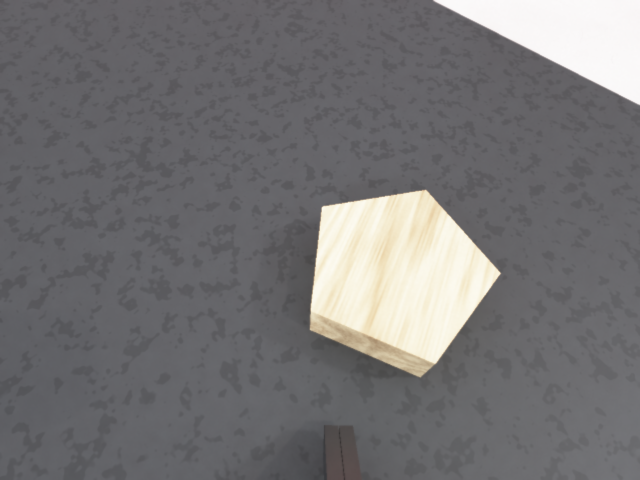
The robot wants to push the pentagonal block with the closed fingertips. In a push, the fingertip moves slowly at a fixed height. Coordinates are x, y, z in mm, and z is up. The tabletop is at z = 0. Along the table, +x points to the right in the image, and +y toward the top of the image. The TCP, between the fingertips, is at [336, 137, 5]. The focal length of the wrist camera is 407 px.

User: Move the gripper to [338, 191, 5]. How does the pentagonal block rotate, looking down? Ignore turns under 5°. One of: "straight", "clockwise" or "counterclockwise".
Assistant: clockwise
